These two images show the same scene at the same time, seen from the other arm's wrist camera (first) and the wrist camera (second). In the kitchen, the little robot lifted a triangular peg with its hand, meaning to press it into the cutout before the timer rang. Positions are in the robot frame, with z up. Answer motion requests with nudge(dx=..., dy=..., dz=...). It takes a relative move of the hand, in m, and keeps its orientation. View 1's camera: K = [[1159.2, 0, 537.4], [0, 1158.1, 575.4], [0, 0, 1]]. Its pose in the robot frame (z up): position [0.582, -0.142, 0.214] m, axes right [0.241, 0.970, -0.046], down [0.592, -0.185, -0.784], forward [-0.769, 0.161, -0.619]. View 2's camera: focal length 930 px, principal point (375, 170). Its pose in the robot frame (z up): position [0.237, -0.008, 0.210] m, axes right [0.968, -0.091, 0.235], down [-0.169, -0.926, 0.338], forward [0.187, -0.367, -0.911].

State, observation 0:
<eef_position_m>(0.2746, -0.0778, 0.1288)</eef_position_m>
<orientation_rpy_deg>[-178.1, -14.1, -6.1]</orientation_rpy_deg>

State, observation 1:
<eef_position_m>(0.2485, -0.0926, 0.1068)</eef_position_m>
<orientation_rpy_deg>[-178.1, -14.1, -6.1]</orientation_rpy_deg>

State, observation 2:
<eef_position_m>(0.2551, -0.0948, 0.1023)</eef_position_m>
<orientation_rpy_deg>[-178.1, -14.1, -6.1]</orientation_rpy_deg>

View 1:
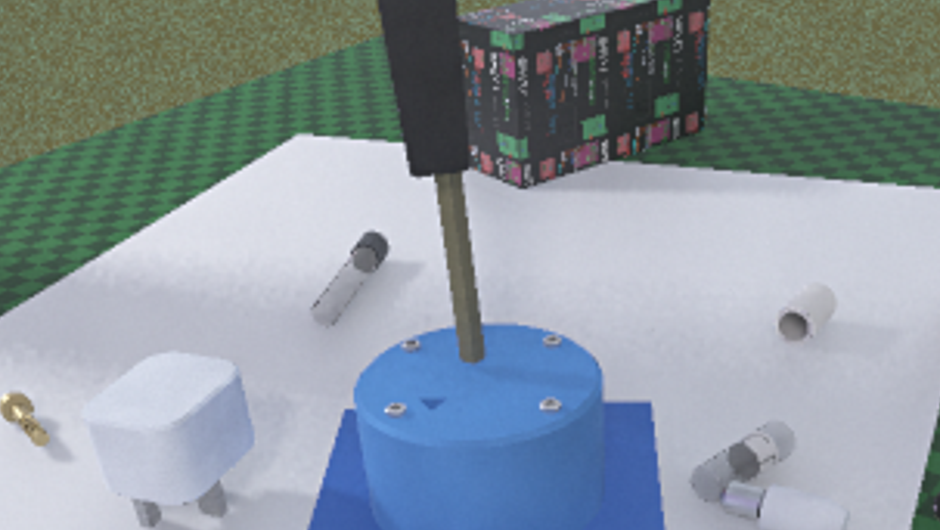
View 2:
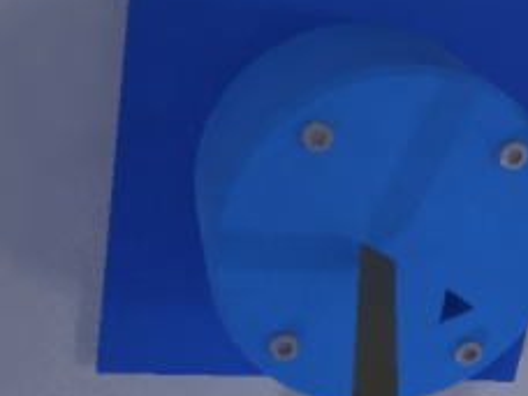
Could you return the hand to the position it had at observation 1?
nudge(dx=-0.0066, dy=0.0022, dz=0.0045)
